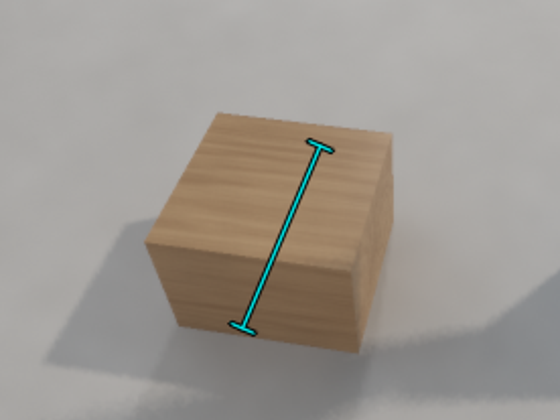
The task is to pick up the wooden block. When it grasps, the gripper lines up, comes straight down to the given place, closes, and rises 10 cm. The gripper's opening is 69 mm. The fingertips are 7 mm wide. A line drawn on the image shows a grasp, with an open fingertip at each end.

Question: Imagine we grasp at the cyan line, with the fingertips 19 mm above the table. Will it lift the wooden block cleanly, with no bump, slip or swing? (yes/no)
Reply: yes
